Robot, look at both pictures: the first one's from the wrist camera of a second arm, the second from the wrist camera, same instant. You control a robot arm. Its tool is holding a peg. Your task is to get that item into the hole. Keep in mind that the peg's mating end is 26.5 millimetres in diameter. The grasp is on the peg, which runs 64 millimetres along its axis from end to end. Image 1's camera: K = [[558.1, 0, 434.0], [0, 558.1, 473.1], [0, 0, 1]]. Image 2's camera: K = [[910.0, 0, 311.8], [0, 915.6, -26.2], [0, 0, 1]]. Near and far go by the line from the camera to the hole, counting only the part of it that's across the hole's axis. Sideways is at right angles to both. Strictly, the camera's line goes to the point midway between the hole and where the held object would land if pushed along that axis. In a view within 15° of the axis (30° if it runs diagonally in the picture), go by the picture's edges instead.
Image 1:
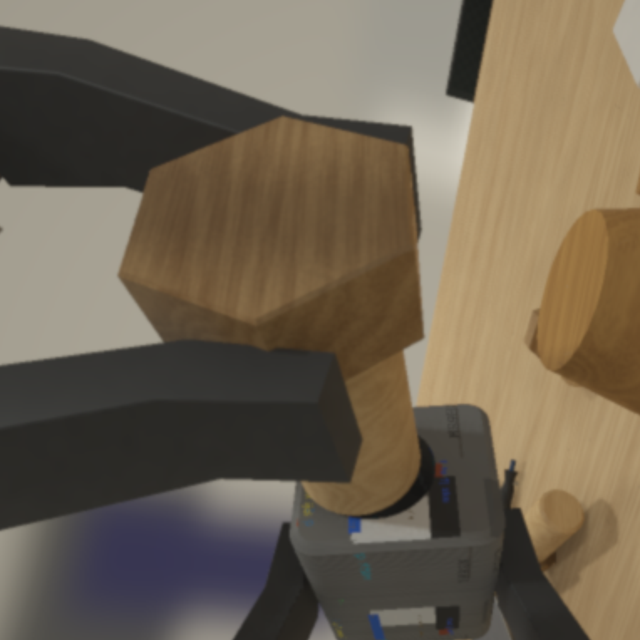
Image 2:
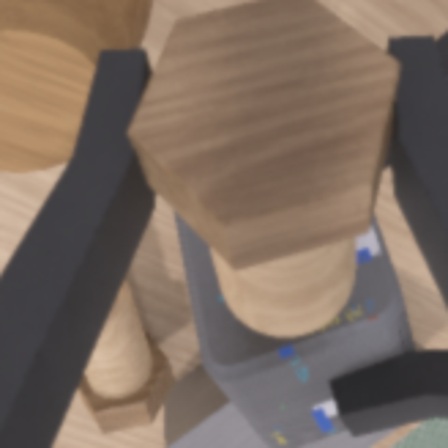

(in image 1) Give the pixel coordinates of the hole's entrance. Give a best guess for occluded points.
(375, 468)
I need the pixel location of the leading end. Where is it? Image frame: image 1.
(361, 464)
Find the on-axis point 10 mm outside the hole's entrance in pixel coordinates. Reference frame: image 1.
(370, 439)
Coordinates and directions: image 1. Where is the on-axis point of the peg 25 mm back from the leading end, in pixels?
(337, 395)
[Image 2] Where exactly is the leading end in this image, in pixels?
(287, 270)
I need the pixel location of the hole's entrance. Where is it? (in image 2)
(285, 260)
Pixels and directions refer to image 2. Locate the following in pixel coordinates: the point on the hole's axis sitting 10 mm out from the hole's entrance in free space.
(275, 239)
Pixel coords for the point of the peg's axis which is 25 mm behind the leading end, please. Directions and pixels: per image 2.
(281, 214)
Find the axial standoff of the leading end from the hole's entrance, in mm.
1.9
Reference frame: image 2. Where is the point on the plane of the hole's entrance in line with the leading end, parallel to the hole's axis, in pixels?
(289, 274)
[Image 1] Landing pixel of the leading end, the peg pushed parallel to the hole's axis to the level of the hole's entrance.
(362, 469)
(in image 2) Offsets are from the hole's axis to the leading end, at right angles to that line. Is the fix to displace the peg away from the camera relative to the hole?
Yes
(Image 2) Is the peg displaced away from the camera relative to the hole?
No
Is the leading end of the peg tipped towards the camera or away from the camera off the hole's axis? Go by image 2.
away
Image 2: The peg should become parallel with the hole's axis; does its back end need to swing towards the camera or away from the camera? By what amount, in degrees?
4 degrees away
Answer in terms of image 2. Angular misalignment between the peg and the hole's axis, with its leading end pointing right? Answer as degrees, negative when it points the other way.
-7
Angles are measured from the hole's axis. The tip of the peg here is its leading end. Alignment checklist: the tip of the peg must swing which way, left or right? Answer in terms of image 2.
right
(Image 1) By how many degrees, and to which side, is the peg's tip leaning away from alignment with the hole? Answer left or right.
4 degrees, right
